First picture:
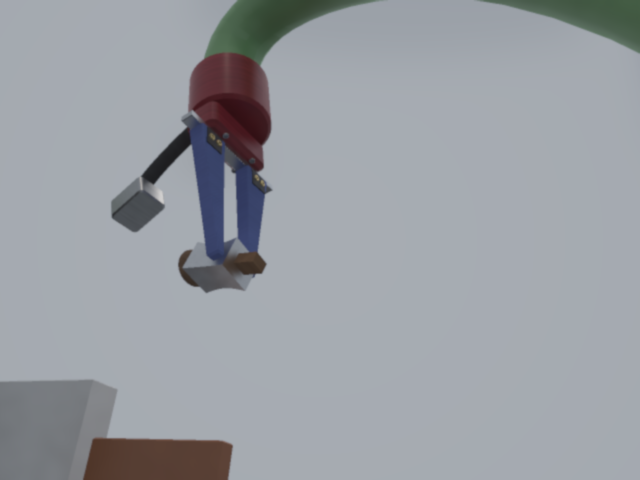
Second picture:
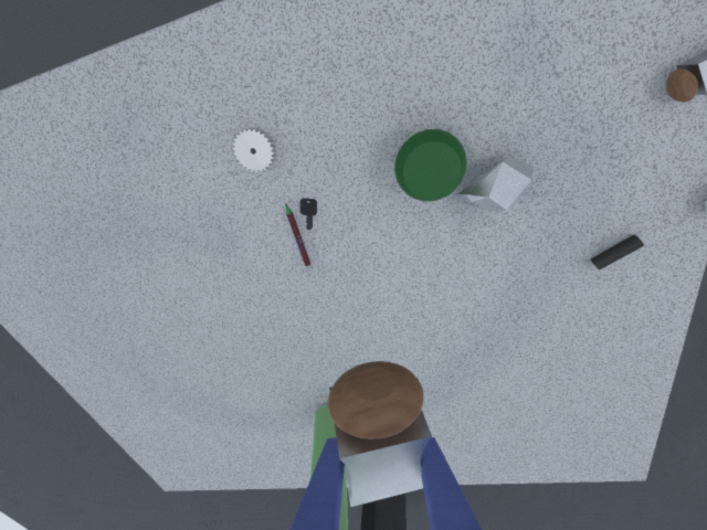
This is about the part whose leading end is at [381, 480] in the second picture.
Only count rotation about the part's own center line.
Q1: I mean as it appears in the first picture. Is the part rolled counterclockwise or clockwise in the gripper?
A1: clockwise
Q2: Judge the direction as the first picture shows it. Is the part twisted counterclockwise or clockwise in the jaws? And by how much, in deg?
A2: clockwise, 12°
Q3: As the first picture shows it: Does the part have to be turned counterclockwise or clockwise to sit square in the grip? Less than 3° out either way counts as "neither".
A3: counterclockwise
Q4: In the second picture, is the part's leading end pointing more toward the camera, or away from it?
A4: away
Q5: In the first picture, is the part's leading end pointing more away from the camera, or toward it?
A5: toward
